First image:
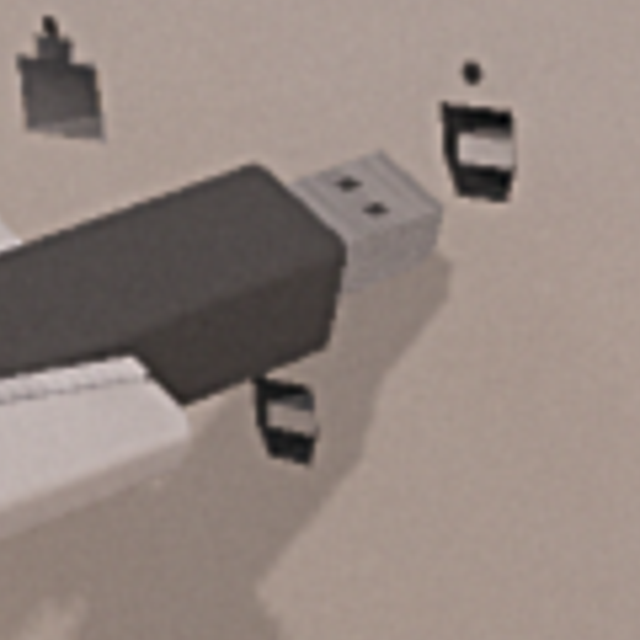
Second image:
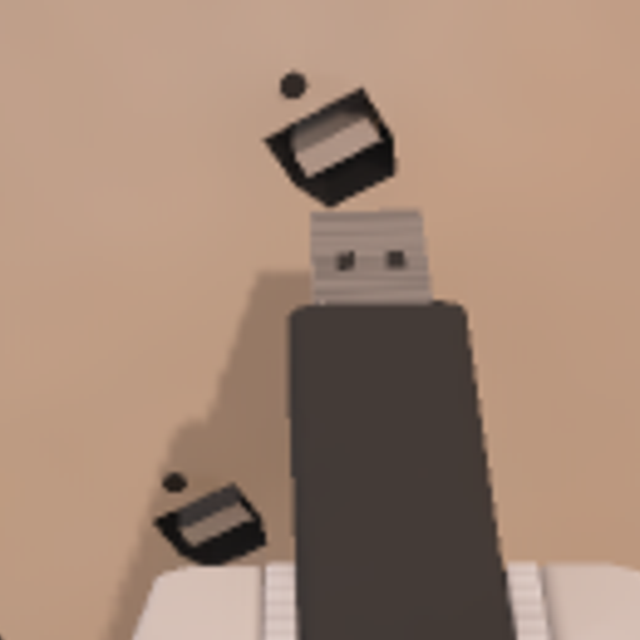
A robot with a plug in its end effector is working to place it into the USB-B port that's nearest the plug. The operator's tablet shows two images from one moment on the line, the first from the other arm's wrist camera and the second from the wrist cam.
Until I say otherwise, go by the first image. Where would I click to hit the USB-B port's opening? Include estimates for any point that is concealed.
(479, 153)
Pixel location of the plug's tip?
(407, 211)
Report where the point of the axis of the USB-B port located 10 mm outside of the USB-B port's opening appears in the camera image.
(392, 172)
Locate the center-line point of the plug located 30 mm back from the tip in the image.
(109, 325)
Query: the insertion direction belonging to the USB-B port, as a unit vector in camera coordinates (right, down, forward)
[0.62, -0.31, 0.72]
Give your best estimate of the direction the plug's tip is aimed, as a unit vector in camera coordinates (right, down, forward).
[0.67, -0.41, 0.62]
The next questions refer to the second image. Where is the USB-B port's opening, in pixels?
(338, 153)
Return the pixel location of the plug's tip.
(364, 246)
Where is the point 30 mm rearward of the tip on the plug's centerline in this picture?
(393, 561)
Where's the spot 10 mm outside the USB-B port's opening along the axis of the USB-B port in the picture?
(344, 222)
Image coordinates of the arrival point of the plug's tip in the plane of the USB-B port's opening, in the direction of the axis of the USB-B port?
(358, 187)
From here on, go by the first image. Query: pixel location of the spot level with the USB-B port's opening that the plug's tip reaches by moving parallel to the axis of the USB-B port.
(480, 194)
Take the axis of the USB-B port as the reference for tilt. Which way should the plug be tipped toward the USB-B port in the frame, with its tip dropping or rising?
dropping
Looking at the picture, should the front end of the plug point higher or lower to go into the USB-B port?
lower
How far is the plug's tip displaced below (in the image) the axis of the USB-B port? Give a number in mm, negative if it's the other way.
3
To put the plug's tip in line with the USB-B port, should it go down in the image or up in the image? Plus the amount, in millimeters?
up, 3 mm
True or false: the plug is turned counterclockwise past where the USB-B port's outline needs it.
False
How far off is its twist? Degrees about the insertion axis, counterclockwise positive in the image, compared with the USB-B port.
-30
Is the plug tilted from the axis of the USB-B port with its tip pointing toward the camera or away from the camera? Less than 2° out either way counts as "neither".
toward
